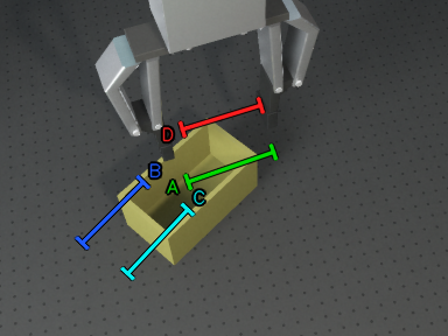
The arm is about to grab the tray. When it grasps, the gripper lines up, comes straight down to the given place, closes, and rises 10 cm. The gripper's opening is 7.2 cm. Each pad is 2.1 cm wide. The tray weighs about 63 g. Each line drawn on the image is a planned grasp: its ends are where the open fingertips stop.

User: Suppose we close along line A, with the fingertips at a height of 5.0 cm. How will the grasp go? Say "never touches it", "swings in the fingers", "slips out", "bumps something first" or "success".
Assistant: never touches it
